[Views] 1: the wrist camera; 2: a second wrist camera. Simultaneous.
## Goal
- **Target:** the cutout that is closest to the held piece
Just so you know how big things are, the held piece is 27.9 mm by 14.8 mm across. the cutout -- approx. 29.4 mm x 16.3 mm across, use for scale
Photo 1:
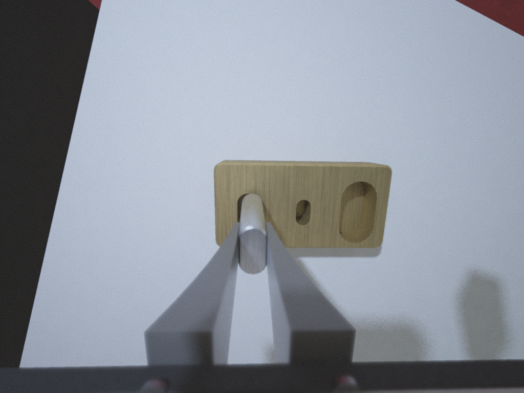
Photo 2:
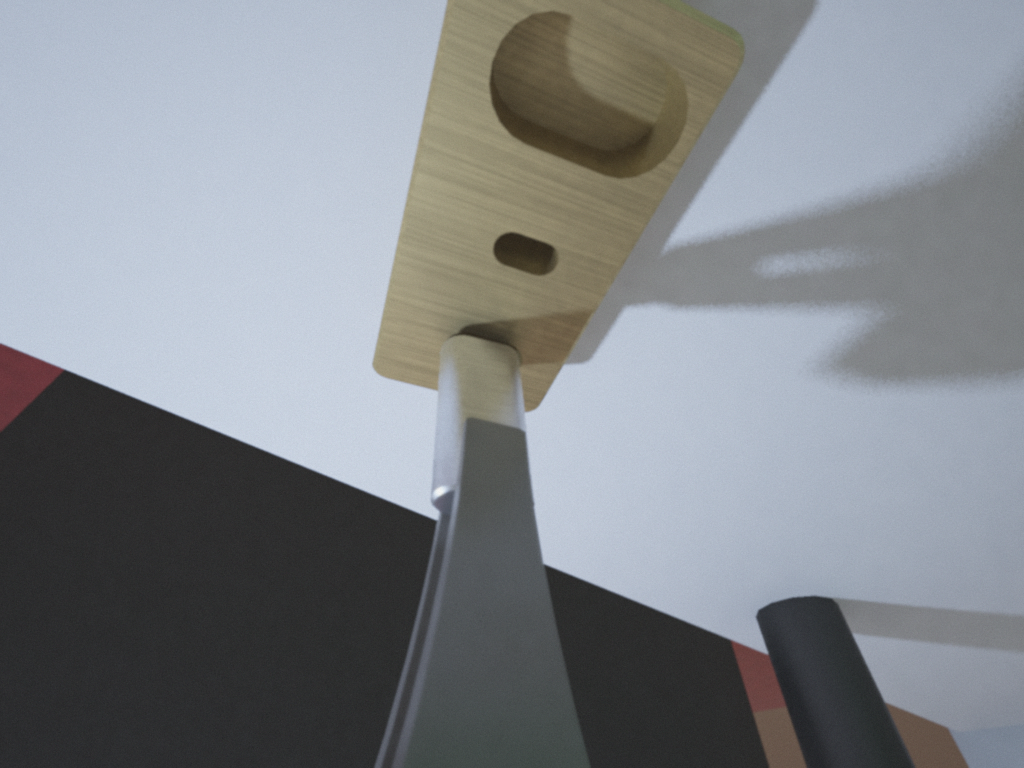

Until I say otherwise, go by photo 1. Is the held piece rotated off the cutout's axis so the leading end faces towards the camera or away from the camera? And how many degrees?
4° towards
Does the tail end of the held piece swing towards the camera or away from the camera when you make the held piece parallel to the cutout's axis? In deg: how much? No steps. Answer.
4° towards
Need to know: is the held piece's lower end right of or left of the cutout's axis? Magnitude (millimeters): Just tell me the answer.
3.1 mm right
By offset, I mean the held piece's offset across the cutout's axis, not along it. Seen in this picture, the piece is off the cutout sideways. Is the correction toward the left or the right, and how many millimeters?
Toward the left, 3.1 mm
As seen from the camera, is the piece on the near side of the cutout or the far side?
near
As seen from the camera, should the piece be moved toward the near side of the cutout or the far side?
far
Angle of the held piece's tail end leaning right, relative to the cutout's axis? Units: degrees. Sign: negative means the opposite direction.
+1
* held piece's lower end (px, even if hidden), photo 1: (252, 211)
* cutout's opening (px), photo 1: (247, 212)
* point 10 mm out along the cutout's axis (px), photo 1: (247, 216)
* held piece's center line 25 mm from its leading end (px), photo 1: (252, 224)
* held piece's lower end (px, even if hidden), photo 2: (480, 354)
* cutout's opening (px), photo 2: (483, 355)
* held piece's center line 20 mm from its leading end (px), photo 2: (481, 395)
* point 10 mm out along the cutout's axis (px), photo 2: (481, 374)
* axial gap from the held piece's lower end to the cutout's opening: 3.8 mm
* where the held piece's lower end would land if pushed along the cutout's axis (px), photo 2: (480, 347)
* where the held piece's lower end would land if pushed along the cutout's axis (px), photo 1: (252, 209)
